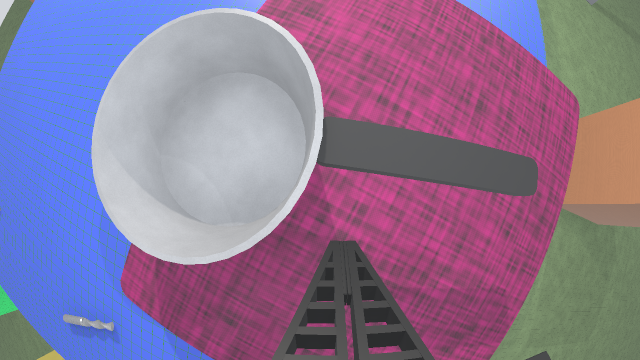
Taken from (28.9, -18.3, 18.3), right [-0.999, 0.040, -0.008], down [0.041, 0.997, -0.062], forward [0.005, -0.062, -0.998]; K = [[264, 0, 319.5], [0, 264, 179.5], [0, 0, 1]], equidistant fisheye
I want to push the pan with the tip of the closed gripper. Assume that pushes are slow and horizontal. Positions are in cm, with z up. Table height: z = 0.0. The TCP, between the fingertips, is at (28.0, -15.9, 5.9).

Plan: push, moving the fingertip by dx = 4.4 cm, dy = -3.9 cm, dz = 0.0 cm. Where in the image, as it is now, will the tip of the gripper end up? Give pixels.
(247, 169)

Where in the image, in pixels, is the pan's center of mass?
(224, 140)

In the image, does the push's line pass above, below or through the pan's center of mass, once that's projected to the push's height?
Through it

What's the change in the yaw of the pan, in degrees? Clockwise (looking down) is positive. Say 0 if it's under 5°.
0

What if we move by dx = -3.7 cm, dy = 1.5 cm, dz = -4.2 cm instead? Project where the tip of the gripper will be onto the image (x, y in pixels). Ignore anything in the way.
(395, 253)

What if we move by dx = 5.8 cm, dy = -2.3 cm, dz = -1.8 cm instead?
(233, 201)
